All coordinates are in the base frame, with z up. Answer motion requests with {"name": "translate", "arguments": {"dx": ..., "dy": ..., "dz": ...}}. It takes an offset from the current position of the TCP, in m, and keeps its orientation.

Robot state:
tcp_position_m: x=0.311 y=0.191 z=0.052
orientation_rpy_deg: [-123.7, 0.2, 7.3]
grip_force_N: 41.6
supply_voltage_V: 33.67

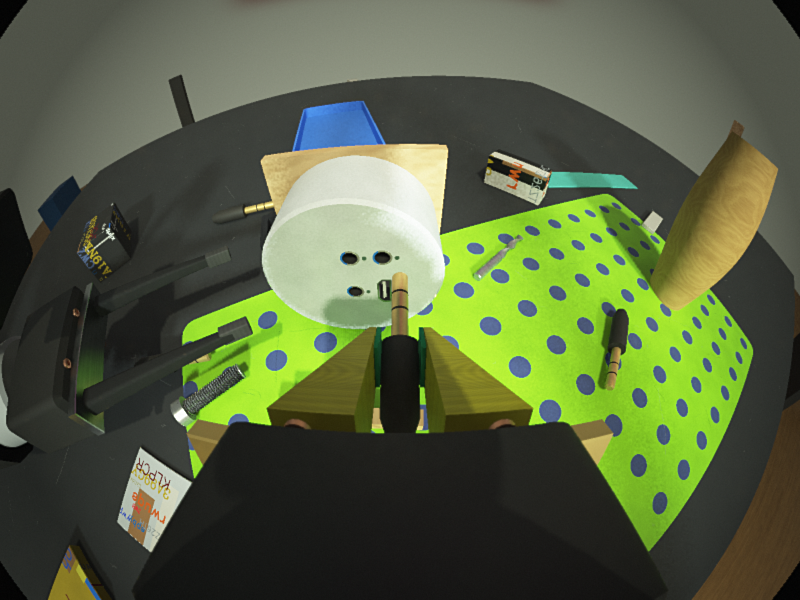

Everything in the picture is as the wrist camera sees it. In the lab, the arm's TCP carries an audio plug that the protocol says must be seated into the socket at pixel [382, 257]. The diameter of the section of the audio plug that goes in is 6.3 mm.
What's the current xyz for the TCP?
x=0.311 y=0.191 z=0.052
